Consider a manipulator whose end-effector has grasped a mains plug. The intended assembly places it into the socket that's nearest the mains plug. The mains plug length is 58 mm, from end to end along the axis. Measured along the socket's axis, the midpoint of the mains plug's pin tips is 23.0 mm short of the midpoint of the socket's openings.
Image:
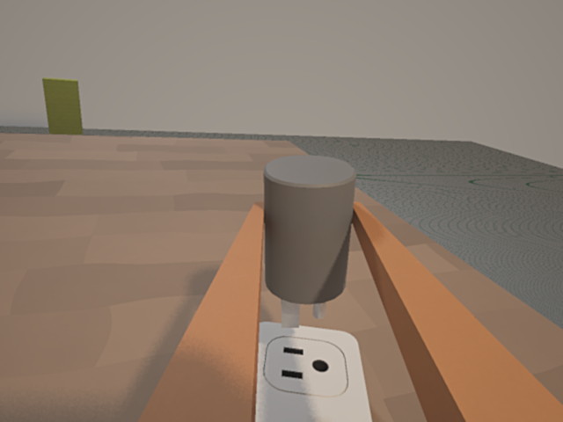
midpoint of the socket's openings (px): (305, 363)
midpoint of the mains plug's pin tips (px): (303, 315)
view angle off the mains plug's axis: 50°
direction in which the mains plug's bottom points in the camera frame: [0.00, 0.91, 0.42]
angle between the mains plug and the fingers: 90°
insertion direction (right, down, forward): [-0.09, 0.92, 0.37]
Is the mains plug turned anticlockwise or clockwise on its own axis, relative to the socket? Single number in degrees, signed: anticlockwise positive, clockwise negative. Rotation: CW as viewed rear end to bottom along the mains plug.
5
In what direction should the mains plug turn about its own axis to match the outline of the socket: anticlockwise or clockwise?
clockwise
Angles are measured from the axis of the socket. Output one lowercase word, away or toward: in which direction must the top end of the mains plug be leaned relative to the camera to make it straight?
away
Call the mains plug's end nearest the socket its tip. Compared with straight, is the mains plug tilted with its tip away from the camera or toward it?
It's tilted with its tip away from the camera.
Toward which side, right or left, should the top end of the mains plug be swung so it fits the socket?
right
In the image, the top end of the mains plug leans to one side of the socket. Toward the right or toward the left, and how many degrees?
Toward the left, 4°
